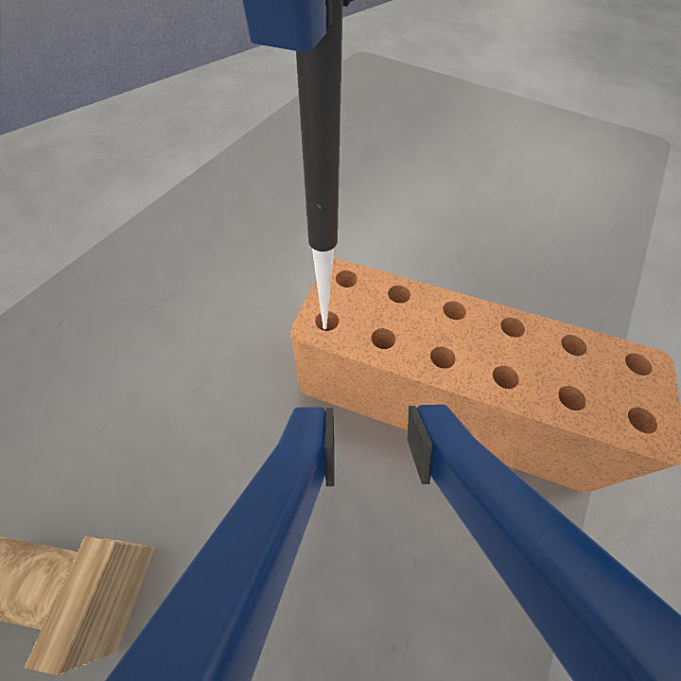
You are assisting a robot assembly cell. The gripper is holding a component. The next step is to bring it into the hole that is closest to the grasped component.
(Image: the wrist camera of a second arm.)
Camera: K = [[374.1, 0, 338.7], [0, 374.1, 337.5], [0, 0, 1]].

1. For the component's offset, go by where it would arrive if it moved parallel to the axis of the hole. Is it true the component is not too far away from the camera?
Yes

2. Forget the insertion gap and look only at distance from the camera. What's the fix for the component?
Move it away from the camera.

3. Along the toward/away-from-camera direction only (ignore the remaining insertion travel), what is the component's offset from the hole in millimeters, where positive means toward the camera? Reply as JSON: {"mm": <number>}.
{"mm": 3.5}

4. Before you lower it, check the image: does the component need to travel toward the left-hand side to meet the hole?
No
